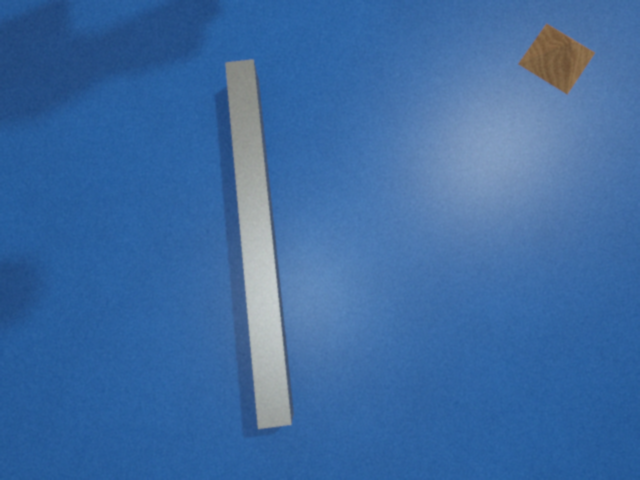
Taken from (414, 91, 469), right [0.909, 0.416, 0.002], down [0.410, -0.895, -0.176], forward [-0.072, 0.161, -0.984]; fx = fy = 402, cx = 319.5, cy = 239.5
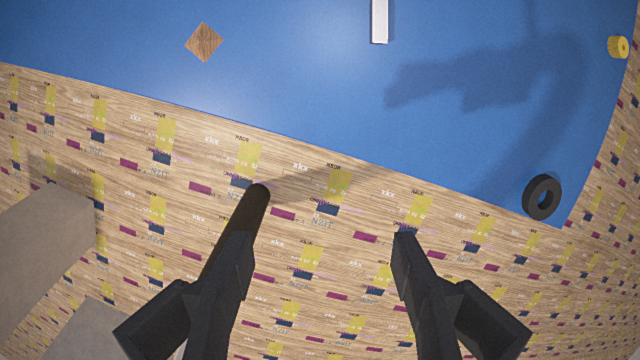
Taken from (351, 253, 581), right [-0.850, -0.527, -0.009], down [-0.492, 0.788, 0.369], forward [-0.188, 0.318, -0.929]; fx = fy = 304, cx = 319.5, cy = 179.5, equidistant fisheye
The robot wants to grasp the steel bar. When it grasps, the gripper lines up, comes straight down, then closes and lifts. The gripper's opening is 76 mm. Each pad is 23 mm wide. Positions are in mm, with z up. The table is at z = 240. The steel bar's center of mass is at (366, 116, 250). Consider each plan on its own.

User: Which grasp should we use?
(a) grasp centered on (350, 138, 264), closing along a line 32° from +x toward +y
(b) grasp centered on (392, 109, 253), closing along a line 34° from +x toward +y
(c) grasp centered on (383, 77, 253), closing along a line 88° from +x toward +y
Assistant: (b)

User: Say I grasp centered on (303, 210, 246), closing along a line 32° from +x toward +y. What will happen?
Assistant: The fingers miss it, and close on air.

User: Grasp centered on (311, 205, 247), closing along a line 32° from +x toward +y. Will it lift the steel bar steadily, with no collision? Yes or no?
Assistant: No

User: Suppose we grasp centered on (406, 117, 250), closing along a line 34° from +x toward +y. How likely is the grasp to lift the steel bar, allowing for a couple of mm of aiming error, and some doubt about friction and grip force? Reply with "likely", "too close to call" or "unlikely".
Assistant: unlikely
